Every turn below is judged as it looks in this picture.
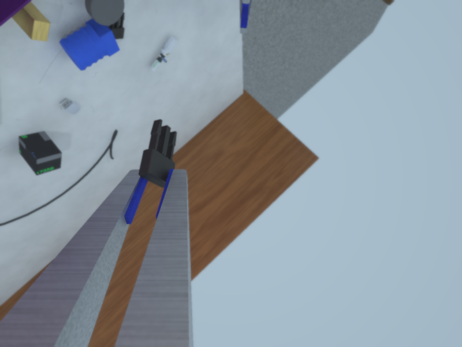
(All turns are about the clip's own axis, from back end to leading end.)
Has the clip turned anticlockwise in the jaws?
yes
